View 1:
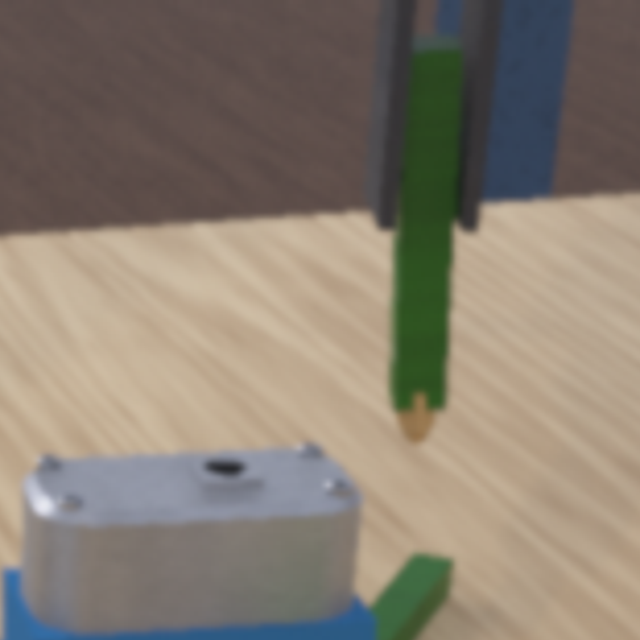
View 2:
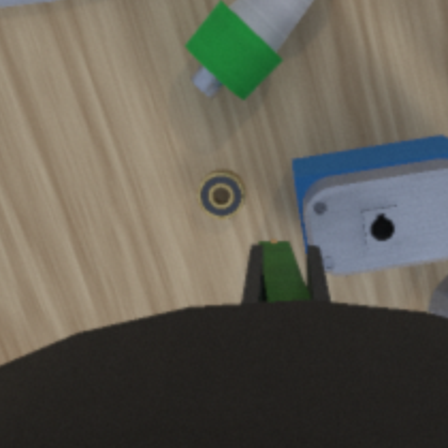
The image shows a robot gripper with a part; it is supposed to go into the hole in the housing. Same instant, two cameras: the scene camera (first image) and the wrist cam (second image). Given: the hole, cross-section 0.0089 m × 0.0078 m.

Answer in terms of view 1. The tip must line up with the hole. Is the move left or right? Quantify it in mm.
left, 33.2 mm
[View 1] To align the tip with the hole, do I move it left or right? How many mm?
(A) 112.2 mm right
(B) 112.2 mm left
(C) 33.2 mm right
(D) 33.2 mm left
D
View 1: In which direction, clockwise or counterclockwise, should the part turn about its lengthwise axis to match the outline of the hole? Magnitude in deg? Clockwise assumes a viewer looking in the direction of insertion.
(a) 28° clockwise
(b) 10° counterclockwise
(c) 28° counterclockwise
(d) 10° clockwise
b
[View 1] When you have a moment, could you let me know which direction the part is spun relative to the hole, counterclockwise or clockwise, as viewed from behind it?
Clockwise
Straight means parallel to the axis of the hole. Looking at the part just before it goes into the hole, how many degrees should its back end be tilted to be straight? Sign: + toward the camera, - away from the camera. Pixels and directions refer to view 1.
-3°
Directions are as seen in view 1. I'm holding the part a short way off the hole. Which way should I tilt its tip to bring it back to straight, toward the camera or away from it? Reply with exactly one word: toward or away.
toward
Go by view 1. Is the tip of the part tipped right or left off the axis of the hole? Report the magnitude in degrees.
right, 3°
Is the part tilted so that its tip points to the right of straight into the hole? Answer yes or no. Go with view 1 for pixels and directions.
yes
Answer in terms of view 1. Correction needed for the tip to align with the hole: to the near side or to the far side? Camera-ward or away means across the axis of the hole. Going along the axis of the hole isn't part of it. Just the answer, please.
near side
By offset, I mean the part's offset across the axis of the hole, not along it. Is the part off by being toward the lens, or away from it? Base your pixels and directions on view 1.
Away from the lens, 10.9 mm.
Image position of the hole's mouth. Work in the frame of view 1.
(225, 467)
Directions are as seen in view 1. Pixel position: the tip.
(415, 439)
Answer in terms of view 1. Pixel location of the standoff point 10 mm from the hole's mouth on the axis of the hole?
(228, 412)
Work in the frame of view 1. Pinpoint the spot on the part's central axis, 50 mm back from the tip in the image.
(426, 161)
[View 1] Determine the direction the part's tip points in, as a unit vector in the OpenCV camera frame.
[0.05, 0.83, 0.56]
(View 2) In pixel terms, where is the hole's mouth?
(382, 229)
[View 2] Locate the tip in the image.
(272, 250)
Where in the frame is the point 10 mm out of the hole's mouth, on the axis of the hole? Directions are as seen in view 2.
(387, 237)
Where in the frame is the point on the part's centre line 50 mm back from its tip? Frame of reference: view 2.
(283, 296)
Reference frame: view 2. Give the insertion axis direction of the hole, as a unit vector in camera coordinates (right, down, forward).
[0.01, -0.24, 0.97]
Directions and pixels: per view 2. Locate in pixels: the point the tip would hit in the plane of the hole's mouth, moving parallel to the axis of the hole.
(272, 247)
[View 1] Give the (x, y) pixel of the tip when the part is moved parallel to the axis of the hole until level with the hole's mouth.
(413, 457)
